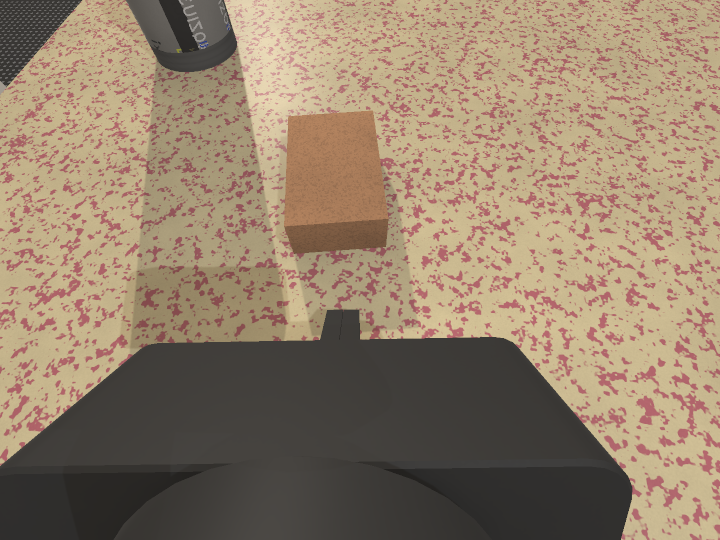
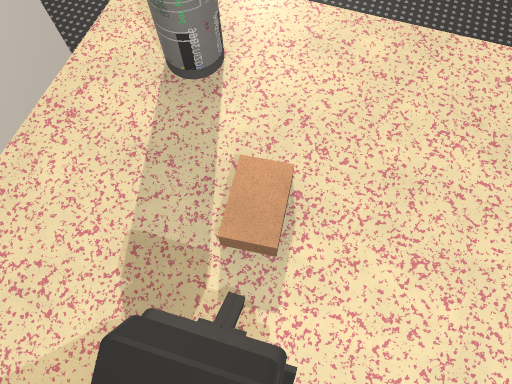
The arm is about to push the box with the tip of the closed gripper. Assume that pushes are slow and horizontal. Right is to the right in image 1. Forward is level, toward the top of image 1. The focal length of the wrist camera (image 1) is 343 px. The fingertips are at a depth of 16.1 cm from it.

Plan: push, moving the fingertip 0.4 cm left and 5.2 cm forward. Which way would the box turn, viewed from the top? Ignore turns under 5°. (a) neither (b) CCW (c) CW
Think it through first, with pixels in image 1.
The push goes from (343, 318) to (337, 227).
In image 1, it goes mostly up.
The center of mass is at (335, 179).
The push's line passes through the center of mass.
Pushing up, through the center of mass, slides it with almost no turn.
Answer: a
